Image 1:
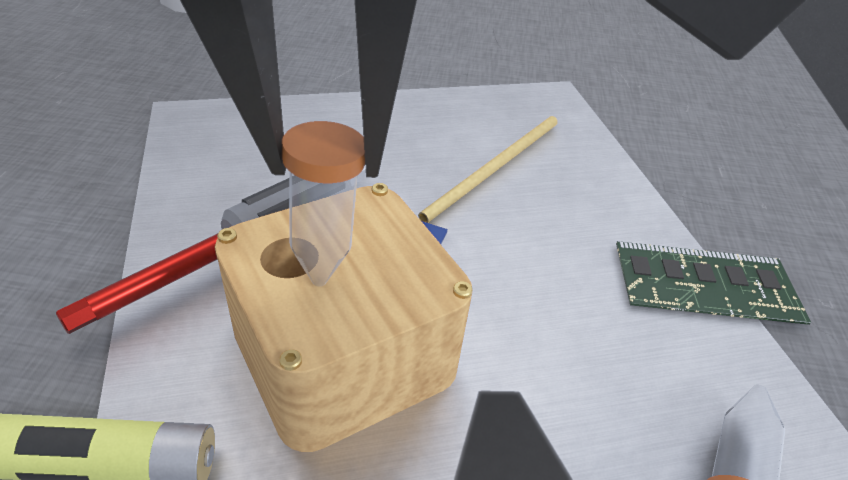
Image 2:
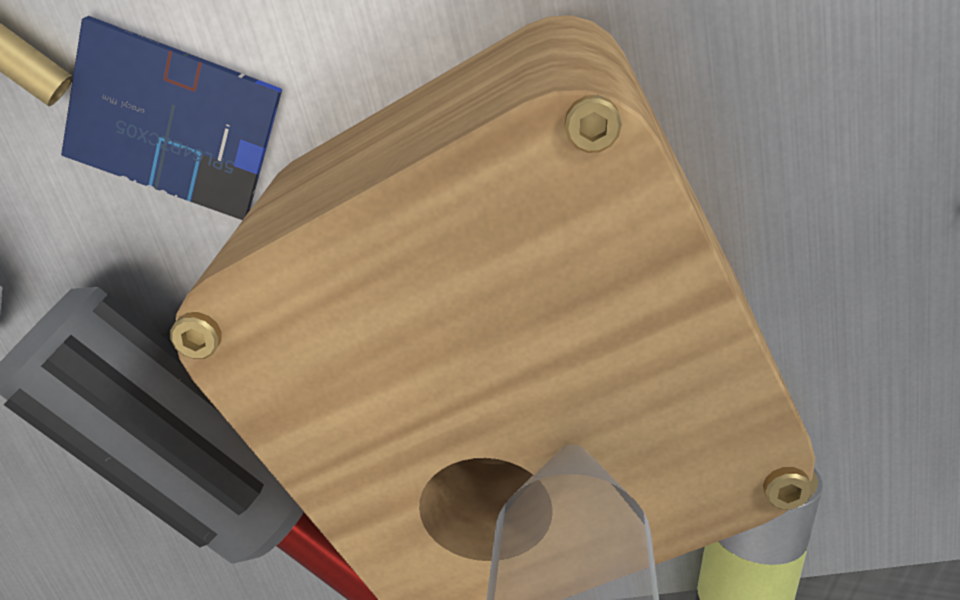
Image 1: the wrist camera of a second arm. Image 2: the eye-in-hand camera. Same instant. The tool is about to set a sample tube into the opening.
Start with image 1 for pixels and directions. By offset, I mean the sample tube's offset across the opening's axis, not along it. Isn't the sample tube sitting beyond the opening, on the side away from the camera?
No

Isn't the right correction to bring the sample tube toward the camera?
No

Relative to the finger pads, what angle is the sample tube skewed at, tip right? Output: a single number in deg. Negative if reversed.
-6

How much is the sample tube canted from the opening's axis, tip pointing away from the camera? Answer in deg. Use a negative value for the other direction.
-2

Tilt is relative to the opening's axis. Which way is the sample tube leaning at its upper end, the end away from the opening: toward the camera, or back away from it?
Back away from it
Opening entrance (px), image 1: (289, 257)
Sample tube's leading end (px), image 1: (319, 281)
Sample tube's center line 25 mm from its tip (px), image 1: (321, 219)
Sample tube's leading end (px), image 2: (572, 459)
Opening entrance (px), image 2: (485, 511)
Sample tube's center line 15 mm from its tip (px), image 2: (572, 532)
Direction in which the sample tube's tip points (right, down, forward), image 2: [0.10, -0.41, 0.91]
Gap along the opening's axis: 1.8 mm
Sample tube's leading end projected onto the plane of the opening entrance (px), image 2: (572, 450)
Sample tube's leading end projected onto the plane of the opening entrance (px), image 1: (319, 285)

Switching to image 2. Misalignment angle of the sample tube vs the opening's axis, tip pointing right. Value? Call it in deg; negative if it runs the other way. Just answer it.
3

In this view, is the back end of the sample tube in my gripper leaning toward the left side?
Yes

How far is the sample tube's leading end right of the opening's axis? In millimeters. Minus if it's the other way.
11.8

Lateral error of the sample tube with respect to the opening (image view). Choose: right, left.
Right
